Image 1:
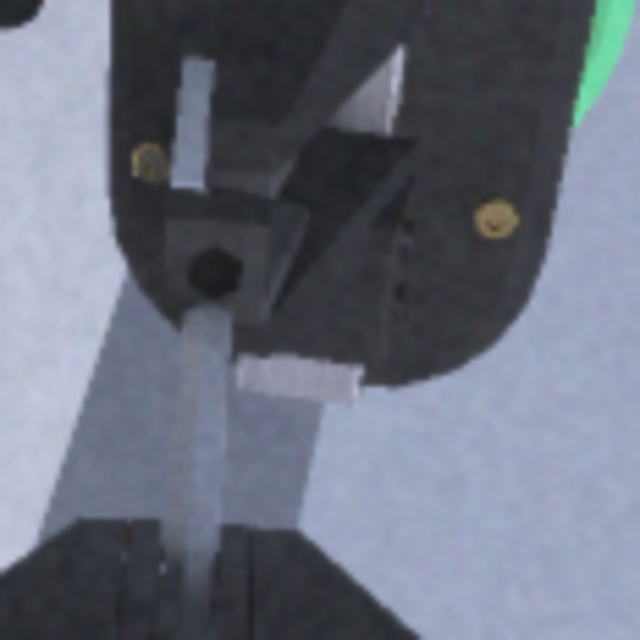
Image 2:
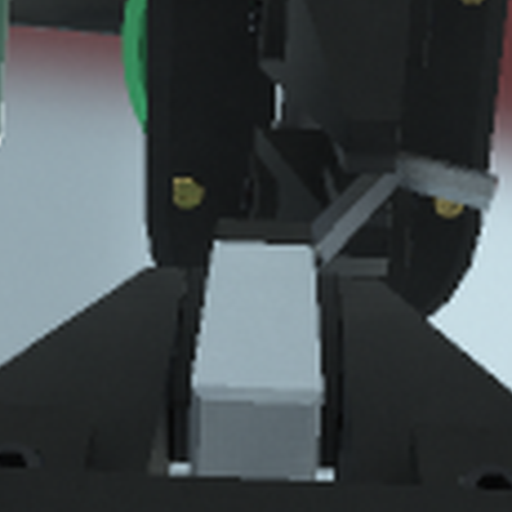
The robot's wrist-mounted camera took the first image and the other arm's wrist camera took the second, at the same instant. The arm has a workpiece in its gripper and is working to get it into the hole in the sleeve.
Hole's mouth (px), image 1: (215, 273)
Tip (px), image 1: (208, 320)
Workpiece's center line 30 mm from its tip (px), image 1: (186, 608)
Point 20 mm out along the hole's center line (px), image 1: (209, 392)
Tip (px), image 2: (303, 258)
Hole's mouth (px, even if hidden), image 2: (263, 262)
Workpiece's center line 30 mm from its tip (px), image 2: (378, 181)
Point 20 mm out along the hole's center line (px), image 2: (265, 204)
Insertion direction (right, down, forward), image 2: [0.01, 0.39, -0.92]
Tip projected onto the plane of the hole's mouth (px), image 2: (303, 261)
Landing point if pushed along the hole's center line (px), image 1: (208, 316)

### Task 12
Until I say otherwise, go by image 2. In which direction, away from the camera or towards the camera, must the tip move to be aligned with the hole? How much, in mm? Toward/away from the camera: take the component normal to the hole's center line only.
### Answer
Away, 0.1 mm
